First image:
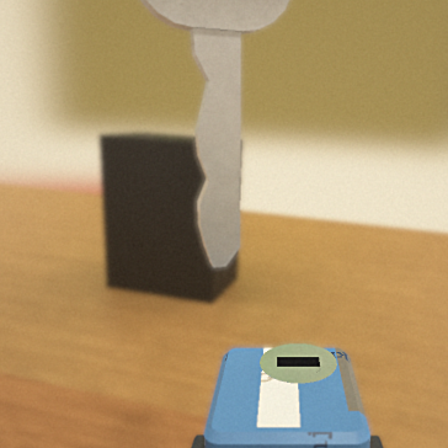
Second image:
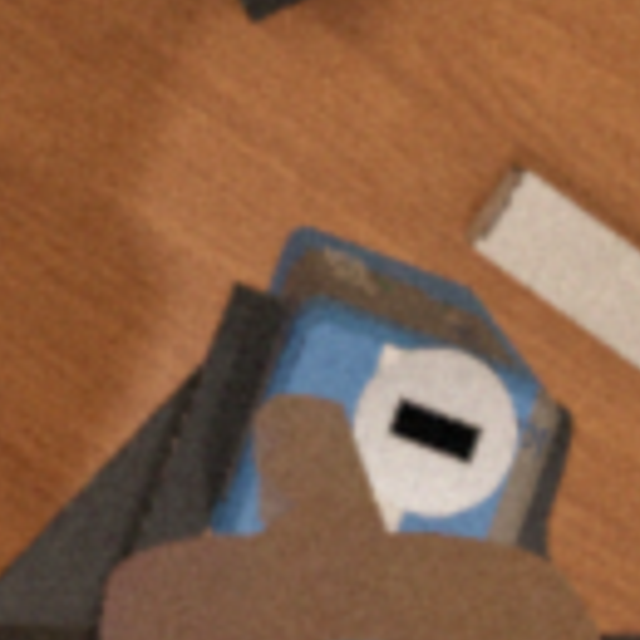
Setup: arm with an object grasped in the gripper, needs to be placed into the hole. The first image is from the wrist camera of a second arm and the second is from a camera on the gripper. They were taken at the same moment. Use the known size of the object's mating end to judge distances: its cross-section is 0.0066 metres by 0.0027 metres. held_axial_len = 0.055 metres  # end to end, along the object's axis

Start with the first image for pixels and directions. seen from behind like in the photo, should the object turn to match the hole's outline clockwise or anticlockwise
clockwise

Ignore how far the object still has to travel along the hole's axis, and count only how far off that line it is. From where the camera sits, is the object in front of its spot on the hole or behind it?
behind

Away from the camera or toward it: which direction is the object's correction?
Toward the camera.

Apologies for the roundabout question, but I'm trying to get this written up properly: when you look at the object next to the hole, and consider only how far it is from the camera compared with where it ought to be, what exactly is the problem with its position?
It's too far from the camera

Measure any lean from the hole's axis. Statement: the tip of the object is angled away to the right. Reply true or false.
false

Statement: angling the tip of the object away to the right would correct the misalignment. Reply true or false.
true

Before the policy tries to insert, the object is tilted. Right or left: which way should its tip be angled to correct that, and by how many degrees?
Right, 2.1 degrees

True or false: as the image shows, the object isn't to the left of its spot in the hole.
False

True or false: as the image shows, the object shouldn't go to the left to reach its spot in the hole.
True
